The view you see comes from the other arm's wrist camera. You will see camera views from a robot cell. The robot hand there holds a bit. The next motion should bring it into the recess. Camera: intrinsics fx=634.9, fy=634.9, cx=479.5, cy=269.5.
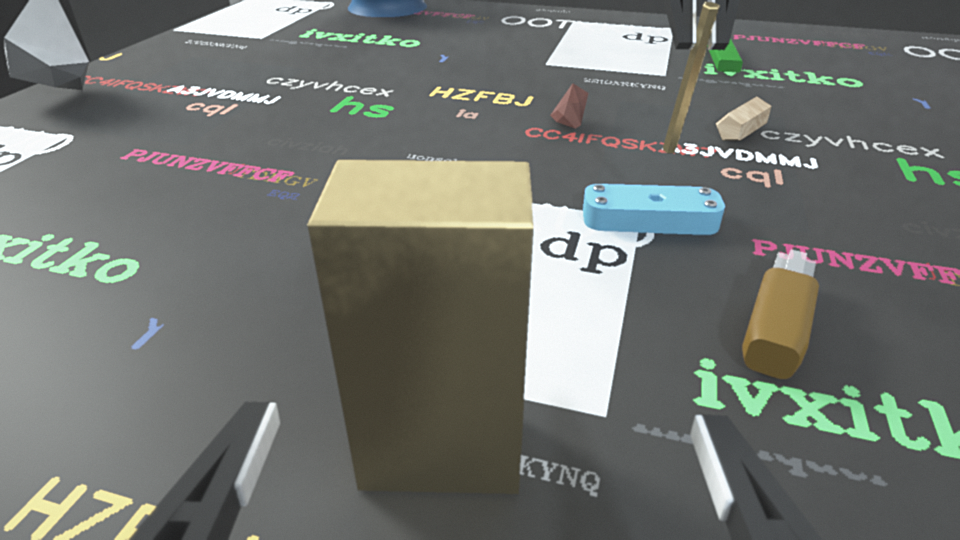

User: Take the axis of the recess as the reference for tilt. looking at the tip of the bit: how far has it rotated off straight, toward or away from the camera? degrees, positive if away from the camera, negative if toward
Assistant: +9°
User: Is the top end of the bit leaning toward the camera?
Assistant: Yes
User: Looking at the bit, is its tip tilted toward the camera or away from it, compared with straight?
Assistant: away
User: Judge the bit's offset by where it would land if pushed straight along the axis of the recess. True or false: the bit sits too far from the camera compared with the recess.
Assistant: False
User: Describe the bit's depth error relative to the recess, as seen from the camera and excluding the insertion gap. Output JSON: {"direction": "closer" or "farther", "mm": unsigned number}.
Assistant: {"direction": "closer", "mm": 1.6}
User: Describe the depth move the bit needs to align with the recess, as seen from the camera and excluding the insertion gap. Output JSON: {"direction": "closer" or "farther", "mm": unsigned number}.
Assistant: {"direction": "farther", "mm": 1.6}
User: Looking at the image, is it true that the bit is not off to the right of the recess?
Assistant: No
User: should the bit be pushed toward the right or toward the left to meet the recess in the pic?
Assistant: toward the left
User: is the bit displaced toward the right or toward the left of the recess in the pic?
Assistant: toward the right
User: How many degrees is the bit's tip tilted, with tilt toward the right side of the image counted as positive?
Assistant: -5°
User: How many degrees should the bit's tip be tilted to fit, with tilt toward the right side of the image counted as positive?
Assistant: 5°
